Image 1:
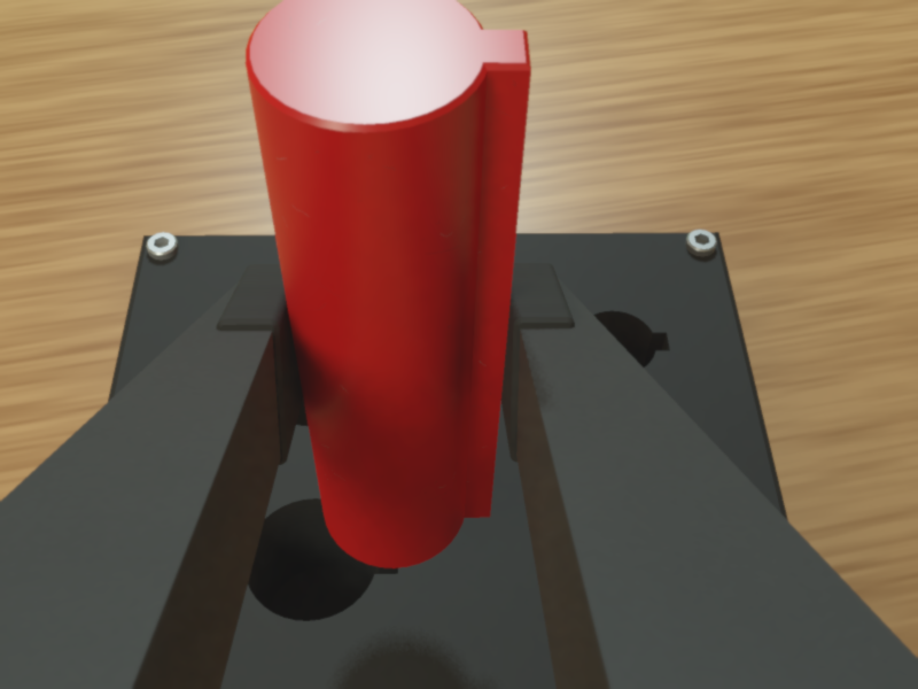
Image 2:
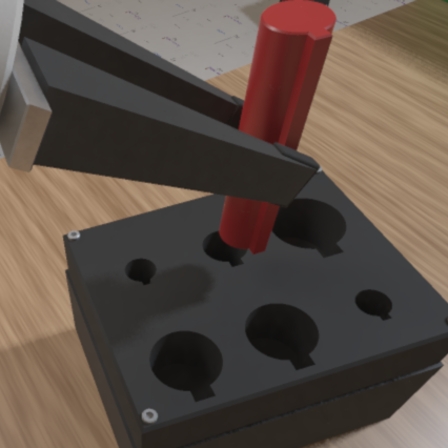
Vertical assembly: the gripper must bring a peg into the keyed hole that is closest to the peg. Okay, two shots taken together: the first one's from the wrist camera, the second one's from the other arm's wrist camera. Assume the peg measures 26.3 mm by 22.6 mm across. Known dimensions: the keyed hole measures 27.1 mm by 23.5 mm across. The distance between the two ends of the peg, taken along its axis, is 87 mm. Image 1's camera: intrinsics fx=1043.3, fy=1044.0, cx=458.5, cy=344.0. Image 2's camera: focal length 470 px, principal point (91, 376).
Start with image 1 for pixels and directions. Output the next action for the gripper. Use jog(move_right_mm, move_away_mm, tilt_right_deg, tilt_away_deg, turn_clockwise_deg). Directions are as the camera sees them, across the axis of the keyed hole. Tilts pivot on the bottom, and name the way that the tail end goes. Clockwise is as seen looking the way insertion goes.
jog(-15.0, 4.1, 0, 0, 0)
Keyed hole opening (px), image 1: (311, 557)
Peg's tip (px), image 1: (395, 503)
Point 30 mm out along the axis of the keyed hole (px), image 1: (292, 470)
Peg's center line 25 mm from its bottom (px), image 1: (390, 416)
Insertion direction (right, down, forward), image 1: [-0.02, 0.61, 0.80]
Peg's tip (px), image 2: (243, 232)
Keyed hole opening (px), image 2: (225, 245)
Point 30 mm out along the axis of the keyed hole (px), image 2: (235, 197)
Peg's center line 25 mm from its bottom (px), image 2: (255, 186)
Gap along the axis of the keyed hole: 22 mm
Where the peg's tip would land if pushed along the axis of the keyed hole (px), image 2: (235, 266)
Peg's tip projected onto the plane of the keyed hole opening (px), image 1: (399, 564)
